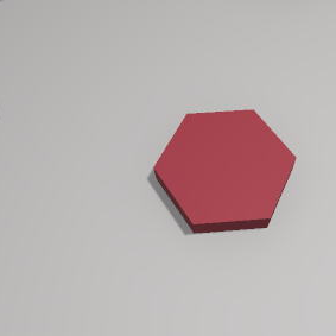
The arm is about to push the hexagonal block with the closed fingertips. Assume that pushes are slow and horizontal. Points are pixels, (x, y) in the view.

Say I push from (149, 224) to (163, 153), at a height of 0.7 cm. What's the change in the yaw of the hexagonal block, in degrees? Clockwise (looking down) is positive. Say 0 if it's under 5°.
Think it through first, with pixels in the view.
In the view, it goes mostly up.
The center of mass is at (225, 168).
The push's line passes left of the center of mass.
Pushing up, left of the center of mass, turns it clockwise.
Answer: 27
